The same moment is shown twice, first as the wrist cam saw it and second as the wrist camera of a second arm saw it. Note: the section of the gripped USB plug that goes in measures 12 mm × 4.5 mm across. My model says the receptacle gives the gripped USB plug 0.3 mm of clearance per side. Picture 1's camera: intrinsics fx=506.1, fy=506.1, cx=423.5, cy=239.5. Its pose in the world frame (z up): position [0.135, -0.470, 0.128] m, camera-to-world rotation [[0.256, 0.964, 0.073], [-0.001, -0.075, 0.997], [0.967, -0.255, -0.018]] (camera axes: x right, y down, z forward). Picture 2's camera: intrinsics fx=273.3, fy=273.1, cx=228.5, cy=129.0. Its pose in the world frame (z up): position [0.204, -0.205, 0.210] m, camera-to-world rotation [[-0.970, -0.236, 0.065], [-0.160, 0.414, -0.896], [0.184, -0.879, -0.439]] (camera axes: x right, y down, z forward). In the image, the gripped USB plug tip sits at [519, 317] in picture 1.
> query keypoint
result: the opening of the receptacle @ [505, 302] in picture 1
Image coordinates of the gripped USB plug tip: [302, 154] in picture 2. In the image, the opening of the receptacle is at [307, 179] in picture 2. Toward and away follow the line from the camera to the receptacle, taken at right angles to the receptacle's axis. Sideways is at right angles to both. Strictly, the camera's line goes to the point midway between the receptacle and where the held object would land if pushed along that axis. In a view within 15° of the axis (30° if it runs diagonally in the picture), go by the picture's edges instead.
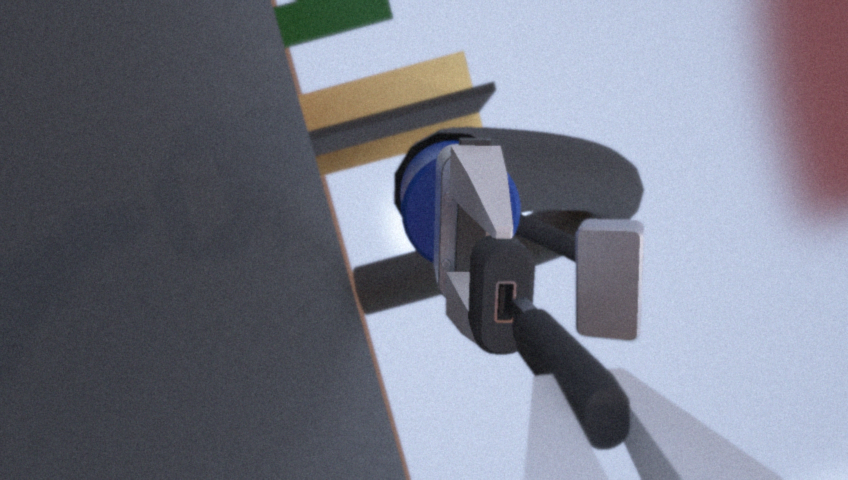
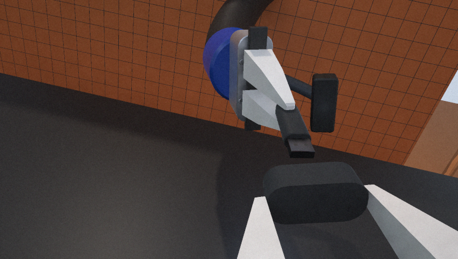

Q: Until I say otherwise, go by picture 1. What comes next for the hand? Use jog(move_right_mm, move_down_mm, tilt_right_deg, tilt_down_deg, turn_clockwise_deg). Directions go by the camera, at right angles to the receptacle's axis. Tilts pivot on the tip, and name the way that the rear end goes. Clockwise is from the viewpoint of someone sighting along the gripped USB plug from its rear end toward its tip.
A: jog(0.0, 2.3, -5, 0, 5)
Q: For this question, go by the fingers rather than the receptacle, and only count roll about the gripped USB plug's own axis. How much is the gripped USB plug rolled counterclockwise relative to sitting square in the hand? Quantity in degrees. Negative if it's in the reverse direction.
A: 0
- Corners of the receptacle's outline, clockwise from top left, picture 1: [498, 283], [514, 283], [512, 320], [496, 320]
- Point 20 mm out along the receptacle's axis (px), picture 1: [519, 325]
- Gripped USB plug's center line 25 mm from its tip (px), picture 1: [552, 355]
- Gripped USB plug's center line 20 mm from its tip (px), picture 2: [294, 133]
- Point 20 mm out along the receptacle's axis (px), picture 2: [297, 154]
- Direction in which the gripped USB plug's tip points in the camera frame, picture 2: [-0.01, 0.52, -0.85]
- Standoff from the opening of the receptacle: 19.4 mm
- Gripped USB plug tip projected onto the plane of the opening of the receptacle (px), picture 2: [312, 178]
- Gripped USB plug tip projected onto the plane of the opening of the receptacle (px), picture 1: [505, 295]
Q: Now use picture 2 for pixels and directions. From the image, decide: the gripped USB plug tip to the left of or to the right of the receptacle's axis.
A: Right
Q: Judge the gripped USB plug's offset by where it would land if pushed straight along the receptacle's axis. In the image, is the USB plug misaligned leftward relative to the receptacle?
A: No
